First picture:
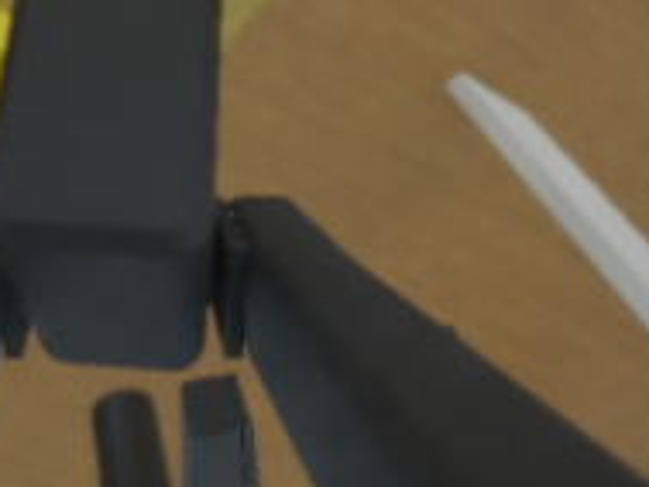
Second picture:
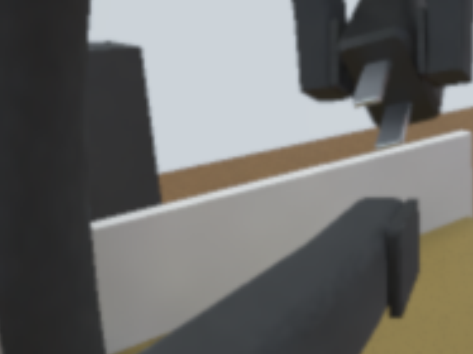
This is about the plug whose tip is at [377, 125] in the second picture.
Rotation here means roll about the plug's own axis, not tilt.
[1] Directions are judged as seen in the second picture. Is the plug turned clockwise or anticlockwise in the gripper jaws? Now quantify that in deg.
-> 5° anticlockwise

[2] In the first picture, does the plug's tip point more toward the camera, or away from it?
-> Away
